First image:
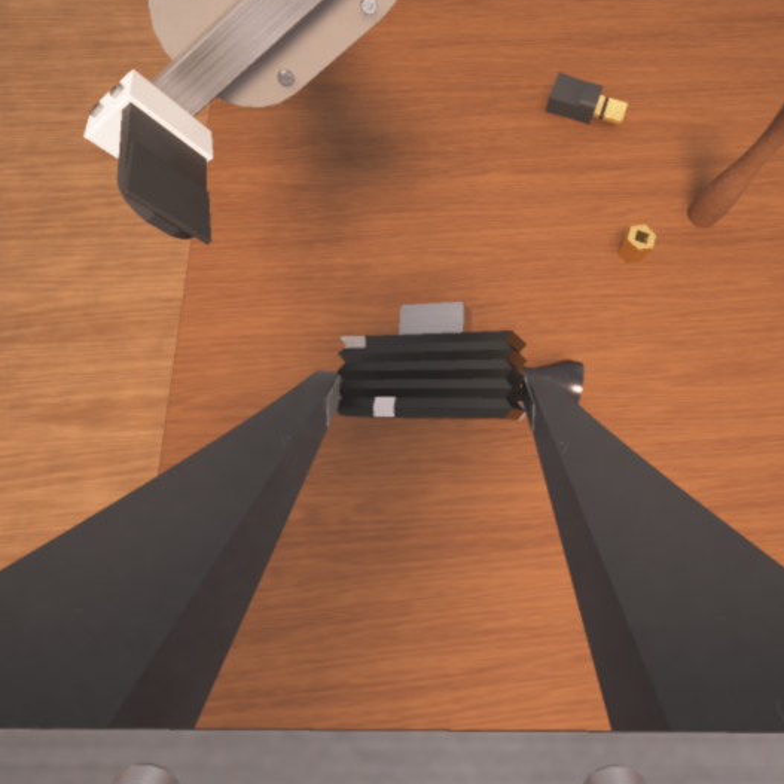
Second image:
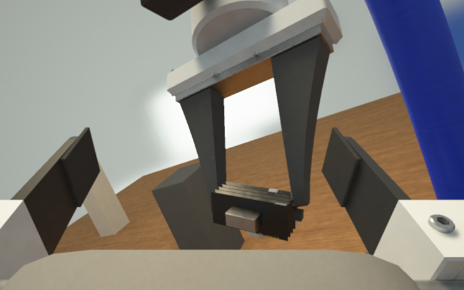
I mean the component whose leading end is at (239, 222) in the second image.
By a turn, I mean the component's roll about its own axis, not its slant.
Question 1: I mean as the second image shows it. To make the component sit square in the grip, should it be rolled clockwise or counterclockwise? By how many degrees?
19.1° counterclockwise
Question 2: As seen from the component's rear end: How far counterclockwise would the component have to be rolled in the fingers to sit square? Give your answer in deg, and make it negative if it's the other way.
-19.1
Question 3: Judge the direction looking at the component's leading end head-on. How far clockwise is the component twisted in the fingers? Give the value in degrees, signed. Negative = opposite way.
+19.1
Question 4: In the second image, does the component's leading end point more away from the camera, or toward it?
Toward
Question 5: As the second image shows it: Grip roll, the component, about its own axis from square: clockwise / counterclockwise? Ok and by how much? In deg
19.1° clockwise
